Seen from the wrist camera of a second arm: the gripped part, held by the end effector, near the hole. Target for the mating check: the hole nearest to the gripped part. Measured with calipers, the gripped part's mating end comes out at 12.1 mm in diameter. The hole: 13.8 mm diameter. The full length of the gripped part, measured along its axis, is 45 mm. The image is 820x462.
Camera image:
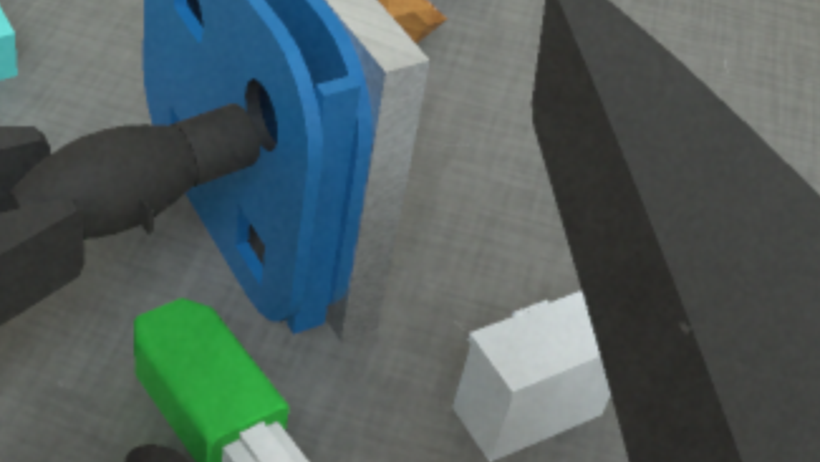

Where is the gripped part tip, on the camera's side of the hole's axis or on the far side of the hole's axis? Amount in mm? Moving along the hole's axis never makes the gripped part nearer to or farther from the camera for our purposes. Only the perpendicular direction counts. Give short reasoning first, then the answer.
Leading end at (243, 133), hole at (261, 115)
Gap along the axis ≈ 3.2 mm
Pushed straight in, it lands at (259, 129)
Its miss has a component of 5.4 px away from the camera
Scale that way ≈ 1.96 px/mm
Offset = 5.4 / 1.96 = 2.8 mm
Answer: Far side, 2.8 mm
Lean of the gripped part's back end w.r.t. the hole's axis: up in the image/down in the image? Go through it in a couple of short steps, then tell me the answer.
Leading end at (243, 133)
30 mm back along its center line: (96, 186)
If it were straight, that would be at (89, 174)
The difference has a component of 12.8 px down in the image
At about 5.68 px/mm, that's 12.8 / 5.68 = 2.3 mm
Its back end leans asin(2.3 / 30) = 4° that way, so its leading end points up in the image
Answer: Down
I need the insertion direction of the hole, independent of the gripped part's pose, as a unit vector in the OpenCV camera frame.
[0.90, -0.20, 0.37]
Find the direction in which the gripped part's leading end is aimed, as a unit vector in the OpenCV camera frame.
[0.86, -0.26, 0.44]
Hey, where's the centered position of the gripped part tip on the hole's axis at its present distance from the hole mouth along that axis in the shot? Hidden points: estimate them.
(245, 119)
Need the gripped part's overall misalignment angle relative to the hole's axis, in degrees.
6 degrees
